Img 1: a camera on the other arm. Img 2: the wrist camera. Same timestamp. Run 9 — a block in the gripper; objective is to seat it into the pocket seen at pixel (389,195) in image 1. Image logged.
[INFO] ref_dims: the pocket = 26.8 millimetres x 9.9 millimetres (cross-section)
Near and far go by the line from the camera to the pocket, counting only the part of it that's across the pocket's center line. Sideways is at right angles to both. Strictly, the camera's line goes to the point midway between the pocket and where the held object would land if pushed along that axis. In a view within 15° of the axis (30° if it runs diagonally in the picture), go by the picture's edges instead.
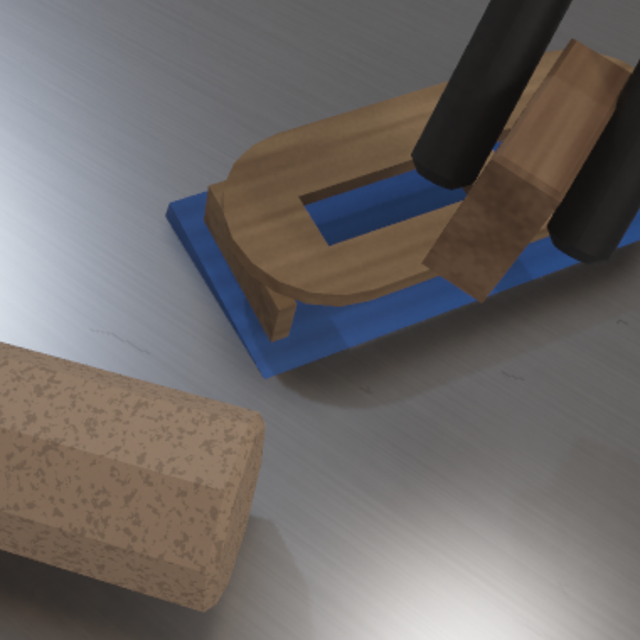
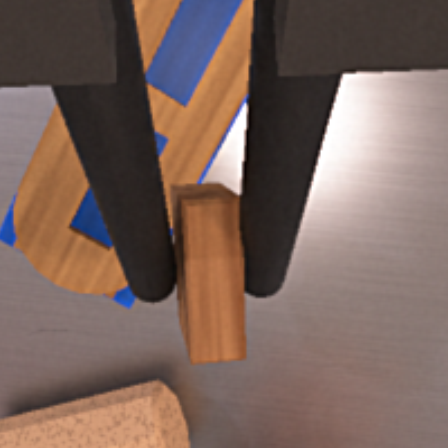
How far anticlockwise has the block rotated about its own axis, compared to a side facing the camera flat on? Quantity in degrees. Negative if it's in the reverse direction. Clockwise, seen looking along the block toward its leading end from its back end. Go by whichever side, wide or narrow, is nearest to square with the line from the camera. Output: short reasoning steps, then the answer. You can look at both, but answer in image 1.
Across its leading end, its midline runs from (464, 207) to (514, 239)
Square to the camera, that would run from (465, 206) to (513, 240)
So it's rolled about 2° anticlockwise
=> 2

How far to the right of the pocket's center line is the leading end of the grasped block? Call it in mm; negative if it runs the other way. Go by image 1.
14.5

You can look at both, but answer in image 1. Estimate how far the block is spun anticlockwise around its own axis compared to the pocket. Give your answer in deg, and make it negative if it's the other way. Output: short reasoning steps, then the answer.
Across its leading end, its midline runs from (464, 207) to (514, 239)
Matched to the pocket, that would run from (474, 200) to (504, 246)
So it's rolled about 33° anticlockwise
=> 33

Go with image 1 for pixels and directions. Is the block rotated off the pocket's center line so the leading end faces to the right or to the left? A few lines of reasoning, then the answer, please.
Leading end at (489, 223)
20 mm back along its center line: (554, 132)
If it were straight, that would be at (531, 127)
The difference has a component of 23.4 px to the right
At about 8.42 px/mm, that's 23.4 / 8.42 = 2.8 mm
Its back end leans asin(2.8 / 20) = 8° that way, so its leading end points to the left
=> left

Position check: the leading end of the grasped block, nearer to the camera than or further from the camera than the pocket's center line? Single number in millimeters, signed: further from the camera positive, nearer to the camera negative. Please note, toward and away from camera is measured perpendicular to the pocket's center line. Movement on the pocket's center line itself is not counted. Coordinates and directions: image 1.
-13.1

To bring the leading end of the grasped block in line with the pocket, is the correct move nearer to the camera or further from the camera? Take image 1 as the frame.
further

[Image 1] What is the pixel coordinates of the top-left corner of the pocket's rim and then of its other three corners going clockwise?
(298, 196), (446, 148), (480, 194), (328, 246)

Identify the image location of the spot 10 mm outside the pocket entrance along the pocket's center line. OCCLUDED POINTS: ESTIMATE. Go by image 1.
(403, 154)

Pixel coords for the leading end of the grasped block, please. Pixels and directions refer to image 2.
(198, 254)

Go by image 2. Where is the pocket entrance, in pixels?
(117, 184)

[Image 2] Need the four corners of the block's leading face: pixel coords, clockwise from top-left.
(173, 188), (215, 186), (221, 314), (182, 318)

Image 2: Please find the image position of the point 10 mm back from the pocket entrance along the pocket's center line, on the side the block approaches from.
(110, 193)

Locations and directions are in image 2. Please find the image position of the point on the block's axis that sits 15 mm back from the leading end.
(208, 272)

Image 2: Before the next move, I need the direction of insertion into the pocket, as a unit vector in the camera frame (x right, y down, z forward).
[-0.02, -0.42, 0.91]

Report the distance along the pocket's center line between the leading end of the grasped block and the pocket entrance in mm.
17.9 mm

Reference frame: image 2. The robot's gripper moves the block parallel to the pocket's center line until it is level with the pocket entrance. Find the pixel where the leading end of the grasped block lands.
(199, 231)

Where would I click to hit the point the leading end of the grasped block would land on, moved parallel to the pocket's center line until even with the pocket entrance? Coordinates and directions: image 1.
(457, 295)

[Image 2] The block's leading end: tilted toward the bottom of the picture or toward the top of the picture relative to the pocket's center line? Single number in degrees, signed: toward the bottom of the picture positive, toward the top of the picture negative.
4

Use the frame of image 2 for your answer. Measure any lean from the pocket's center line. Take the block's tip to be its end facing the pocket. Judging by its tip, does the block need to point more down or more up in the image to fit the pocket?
up

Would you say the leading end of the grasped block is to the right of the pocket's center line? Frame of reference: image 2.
yes

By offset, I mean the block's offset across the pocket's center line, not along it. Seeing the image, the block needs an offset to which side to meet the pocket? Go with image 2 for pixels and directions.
The left
